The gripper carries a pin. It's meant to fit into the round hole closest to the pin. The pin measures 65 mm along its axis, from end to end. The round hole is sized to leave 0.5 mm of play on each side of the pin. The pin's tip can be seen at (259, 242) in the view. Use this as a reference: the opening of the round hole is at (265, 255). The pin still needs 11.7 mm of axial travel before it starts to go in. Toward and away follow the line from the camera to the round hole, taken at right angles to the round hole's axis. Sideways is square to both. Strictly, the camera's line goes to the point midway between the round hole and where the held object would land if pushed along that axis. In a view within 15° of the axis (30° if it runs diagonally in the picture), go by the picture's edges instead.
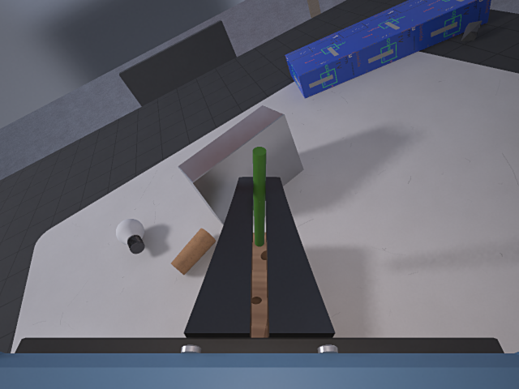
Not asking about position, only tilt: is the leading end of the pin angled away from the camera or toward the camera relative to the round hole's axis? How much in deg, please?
away, 11.6 degrees

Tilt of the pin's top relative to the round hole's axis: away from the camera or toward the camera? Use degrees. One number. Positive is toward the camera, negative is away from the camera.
11.6

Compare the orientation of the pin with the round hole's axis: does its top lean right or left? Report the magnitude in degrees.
right, 17.0 degrees

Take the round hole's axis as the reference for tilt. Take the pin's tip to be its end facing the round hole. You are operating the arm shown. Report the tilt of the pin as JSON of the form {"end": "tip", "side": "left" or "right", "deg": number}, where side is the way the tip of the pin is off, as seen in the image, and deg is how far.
{"end": "tip", "side": "left", "deg": 17.0}
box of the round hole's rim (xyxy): [260, 250, 271, 260]
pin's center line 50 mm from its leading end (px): (259, 178)
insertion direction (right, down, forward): [0.35, 0.65, 0.67]
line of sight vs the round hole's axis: 37.1 degrees
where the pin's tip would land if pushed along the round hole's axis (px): (266, 253)
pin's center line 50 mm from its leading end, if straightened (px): (220, 181)
